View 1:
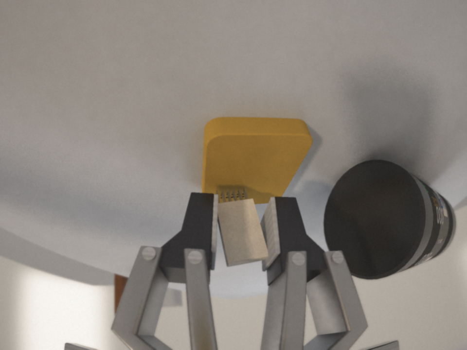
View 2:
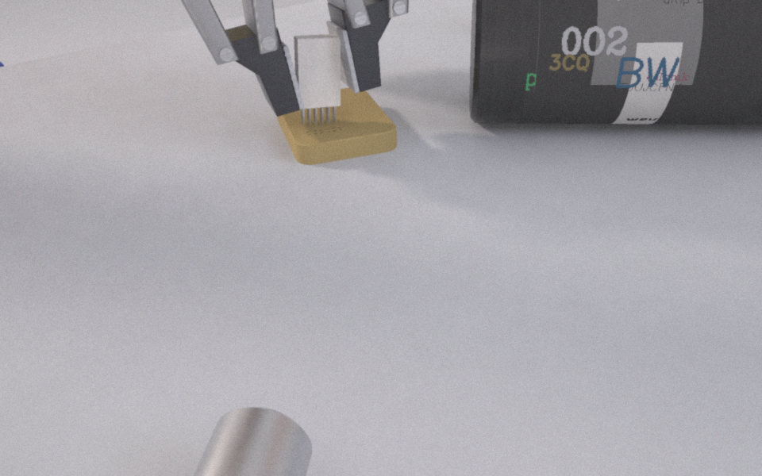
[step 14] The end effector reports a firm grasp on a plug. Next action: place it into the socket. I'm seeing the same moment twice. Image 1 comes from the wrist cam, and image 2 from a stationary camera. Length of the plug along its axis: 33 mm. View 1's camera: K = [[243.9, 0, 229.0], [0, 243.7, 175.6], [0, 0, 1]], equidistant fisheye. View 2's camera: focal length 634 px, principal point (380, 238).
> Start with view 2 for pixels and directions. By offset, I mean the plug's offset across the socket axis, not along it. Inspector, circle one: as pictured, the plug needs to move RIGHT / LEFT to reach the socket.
Right
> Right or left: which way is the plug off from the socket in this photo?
It's off to the left.
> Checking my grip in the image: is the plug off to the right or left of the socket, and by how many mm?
Left, 2 mm
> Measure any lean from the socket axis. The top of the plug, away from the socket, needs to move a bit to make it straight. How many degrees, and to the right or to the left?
4° to the left
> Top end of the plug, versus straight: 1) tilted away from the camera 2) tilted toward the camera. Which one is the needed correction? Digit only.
2
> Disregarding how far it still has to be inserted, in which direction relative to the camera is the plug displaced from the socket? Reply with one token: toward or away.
away
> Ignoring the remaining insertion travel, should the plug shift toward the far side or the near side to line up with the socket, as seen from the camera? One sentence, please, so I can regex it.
It should shift toward the near side.
